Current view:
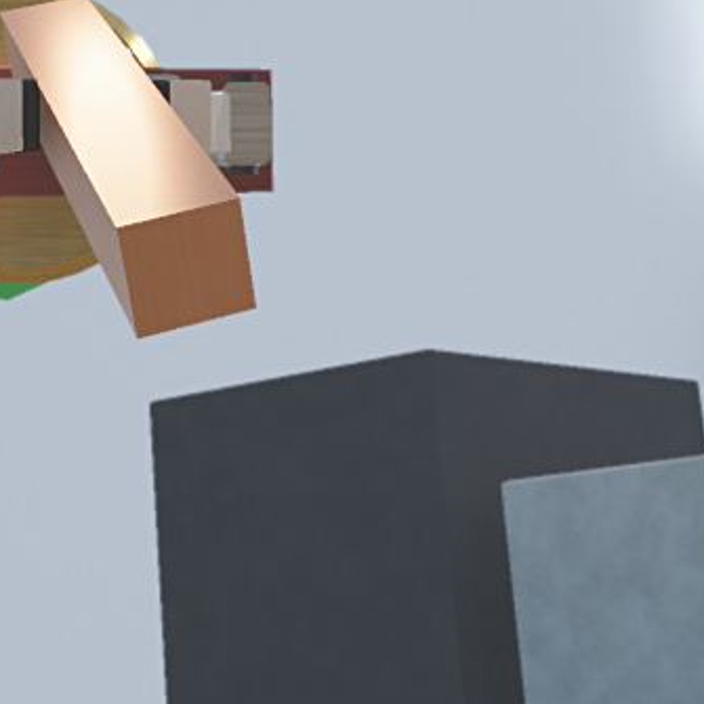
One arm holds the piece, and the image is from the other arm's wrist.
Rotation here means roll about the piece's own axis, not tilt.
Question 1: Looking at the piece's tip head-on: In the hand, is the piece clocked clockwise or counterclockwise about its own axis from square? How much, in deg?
Counterclockwise, 12°
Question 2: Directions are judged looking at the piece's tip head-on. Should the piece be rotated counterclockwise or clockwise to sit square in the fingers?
Clockwise
